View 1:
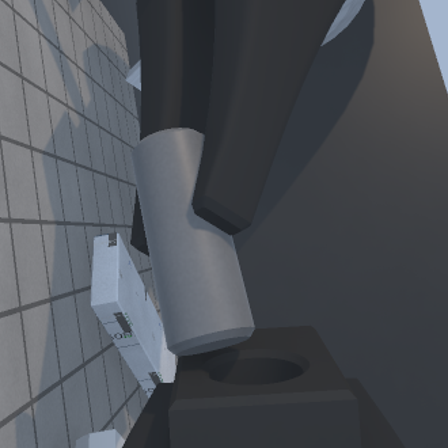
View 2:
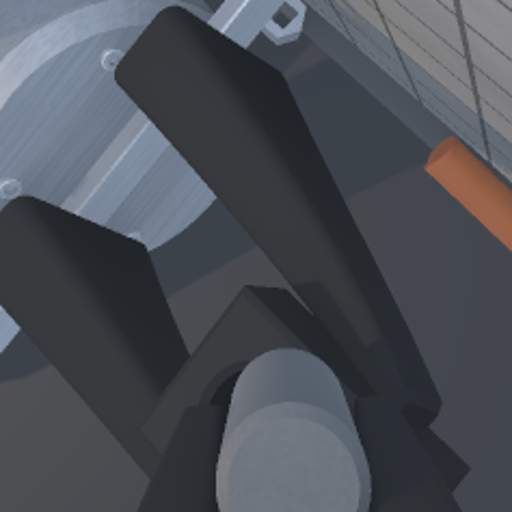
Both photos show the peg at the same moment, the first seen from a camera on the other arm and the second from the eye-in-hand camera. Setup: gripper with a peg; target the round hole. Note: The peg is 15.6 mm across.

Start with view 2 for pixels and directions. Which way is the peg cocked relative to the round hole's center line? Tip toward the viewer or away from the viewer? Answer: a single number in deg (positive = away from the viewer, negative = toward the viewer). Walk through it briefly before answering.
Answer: Tip at [288, 406]
30 mm back along its center line: [291, 463]
If it were straight, that would be at [185, 424]
The difference has a component of 87.7 px toward the viewer
At about 8.21 px/mm, that's 87.7 / 8.21 = 10.7 mm
Its back end leans asin(10.7 / 30) = 21° that way, so its tip points away from the viewer
So: 21
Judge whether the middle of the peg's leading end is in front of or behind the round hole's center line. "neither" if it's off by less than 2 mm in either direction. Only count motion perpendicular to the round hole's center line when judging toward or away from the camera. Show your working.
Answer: View 2: tip at [288, 406], round hole at [251, 428]
View 1: tip at [213, 346], round hole at [255, 365]
Let g be the gap along the axis, d the offset away from view 2's camera, and s the offset downward in view 2
s ≈ -1.9 mm
In view 2 it looks -5.4 mm out along the axis: 0.42 g + 0.91 d + 0.01 s = -5.4
In view 1 it looks 3.4 mm out along the axis: 0.95 g - 0.17 d + 0.25 s = 3.4
Solving: g = 2.8 mm, d = -7.2 mm
So: in front
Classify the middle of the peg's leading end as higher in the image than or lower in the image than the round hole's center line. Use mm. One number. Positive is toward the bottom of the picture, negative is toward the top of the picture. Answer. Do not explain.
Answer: -1.9
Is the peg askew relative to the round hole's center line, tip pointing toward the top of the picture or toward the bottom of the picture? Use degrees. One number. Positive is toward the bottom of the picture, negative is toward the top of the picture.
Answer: -11
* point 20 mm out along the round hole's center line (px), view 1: [246, 245]
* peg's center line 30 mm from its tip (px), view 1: [177, 186]
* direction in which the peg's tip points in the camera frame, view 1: [0.22, 0.88, -0.43]
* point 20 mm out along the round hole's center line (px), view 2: [185, 442]
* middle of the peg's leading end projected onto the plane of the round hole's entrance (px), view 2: [295, 404]
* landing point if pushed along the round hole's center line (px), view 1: [214, 362]
